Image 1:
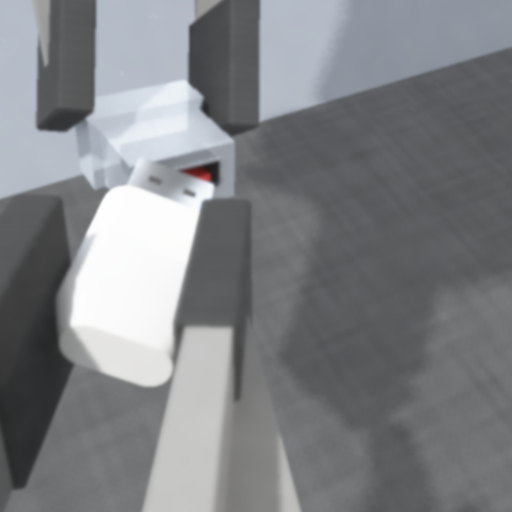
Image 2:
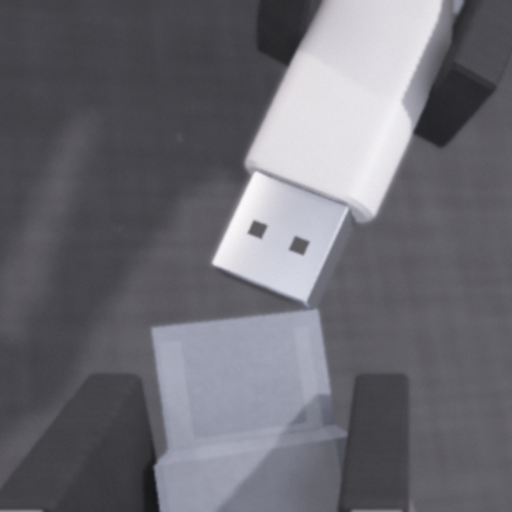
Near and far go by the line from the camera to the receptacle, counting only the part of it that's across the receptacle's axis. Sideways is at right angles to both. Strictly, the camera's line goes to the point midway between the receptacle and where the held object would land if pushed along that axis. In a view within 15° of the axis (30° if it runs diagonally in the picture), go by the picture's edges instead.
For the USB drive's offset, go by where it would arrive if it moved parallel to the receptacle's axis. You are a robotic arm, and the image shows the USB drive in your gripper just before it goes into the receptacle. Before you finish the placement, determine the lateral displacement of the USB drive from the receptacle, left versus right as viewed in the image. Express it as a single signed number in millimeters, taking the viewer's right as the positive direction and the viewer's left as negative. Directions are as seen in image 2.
+3.6 mm
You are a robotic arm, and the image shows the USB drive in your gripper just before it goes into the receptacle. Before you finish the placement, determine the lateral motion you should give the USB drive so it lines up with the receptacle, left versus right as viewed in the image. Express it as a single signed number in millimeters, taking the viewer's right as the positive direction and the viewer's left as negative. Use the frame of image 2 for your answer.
-3.6 mm
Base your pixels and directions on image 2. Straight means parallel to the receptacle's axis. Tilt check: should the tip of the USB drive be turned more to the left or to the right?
right
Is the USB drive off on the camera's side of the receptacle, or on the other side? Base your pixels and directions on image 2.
the camera's side
